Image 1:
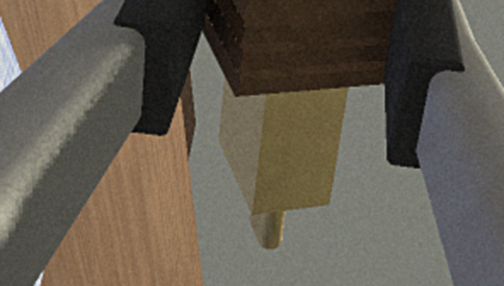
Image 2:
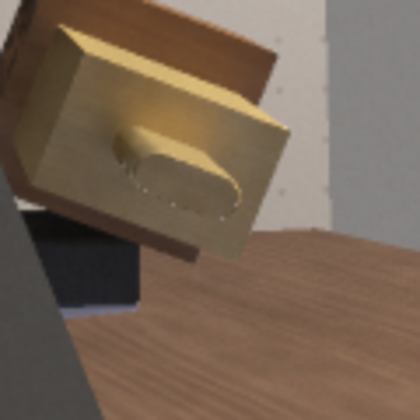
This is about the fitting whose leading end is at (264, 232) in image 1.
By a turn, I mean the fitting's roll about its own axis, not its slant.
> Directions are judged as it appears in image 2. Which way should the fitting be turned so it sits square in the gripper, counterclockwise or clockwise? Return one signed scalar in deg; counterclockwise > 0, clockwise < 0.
22
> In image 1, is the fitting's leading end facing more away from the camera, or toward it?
away
